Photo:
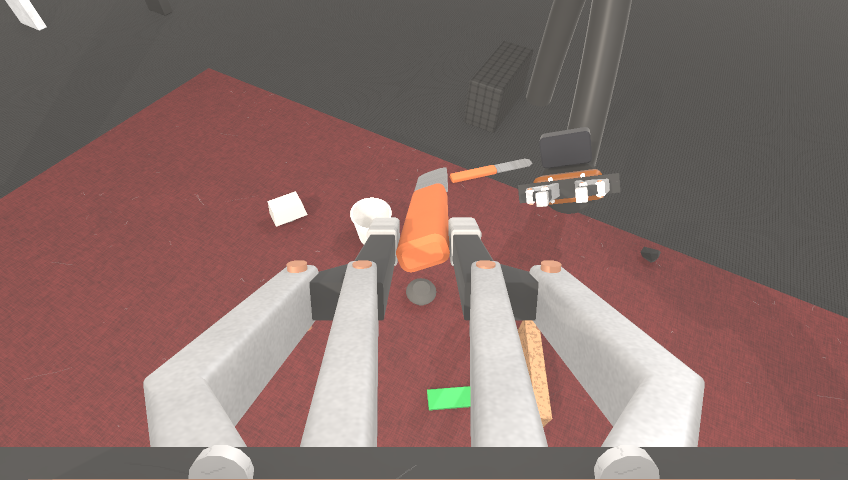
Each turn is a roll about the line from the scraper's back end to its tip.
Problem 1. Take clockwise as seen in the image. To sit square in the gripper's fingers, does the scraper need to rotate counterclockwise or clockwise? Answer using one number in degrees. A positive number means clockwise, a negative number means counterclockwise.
+20
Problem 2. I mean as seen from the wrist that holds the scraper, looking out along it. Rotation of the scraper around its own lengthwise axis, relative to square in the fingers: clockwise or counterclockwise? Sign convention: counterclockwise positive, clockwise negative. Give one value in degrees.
+20
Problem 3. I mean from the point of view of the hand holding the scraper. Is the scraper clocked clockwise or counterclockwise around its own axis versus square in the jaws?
counterclockwise
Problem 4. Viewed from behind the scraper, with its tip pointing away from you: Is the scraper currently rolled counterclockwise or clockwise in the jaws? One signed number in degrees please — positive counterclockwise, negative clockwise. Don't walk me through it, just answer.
+20
